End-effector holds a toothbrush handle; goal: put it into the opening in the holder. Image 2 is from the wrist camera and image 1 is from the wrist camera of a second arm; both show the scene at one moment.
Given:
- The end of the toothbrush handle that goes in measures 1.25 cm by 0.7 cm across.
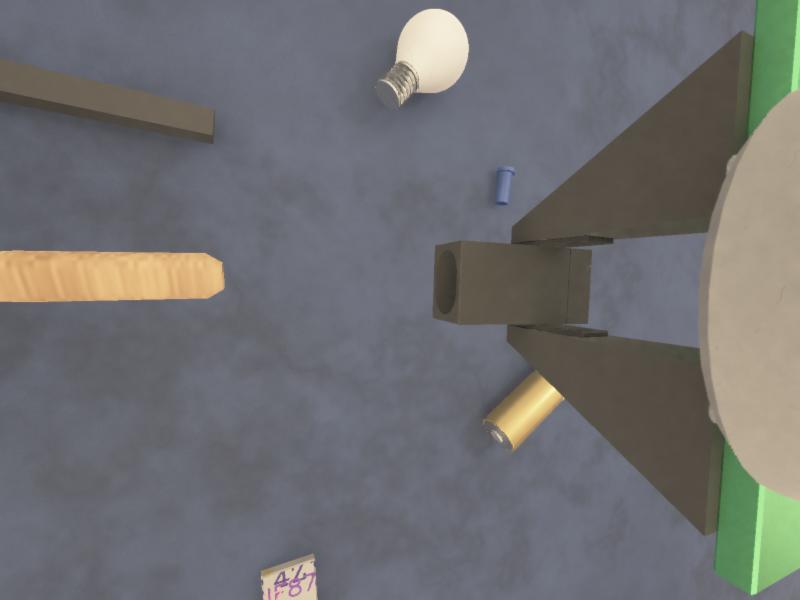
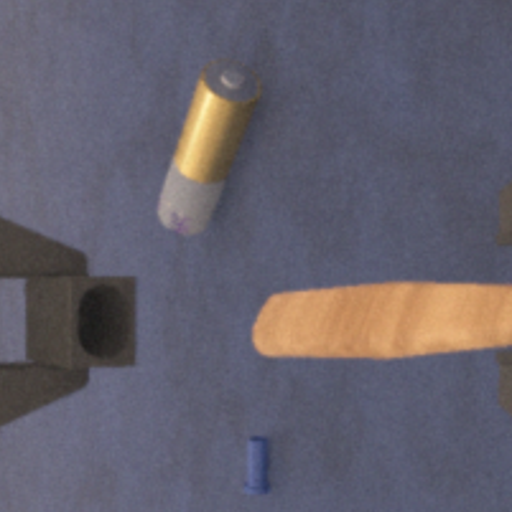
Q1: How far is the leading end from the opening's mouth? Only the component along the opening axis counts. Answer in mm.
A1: 59 mm

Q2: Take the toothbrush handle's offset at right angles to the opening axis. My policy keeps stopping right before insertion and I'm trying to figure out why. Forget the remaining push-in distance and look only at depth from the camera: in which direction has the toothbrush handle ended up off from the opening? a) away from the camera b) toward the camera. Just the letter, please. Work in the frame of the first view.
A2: a

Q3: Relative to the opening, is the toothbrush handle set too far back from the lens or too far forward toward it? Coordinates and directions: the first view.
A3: Too far back from the lens, 13 mm.

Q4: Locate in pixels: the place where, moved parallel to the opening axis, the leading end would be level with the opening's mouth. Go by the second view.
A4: (155, 320)

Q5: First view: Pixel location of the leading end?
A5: (223, 276)

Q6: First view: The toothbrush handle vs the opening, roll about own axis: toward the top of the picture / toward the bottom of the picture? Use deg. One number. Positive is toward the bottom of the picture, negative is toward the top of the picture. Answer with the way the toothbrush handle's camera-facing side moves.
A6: 27

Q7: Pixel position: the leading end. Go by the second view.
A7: (265, 325)

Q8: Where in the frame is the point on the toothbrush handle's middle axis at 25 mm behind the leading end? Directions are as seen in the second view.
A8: (333, 322)

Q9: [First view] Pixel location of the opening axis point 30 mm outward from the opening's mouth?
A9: (341, 278)

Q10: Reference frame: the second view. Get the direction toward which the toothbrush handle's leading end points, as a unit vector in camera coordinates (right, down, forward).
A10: [-0.43, 0.02, 0.90]

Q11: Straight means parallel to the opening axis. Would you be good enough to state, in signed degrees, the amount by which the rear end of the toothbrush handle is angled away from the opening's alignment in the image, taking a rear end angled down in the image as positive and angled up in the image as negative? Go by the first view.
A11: +2°

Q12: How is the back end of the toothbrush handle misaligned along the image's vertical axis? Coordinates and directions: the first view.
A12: Tilted down

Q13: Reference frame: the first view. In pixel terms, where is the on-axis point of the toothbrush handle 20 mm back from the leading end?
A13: (135, 276)

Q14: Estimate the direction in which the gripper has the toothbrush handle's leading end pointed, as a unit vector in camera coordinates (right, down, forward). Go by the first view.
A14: [0.94, -0.02, 0.33]

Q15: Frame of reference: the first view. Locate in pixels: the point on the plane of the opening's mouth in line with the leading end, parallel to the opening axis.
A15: (426, 282)

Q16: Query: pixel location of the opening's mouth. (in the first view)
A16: (445, 282)

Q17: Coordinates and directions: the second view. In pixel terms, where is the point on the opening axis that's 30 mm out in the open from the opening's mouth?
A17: (147, 324)

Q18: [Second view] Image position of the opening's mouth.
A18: (103, 321)
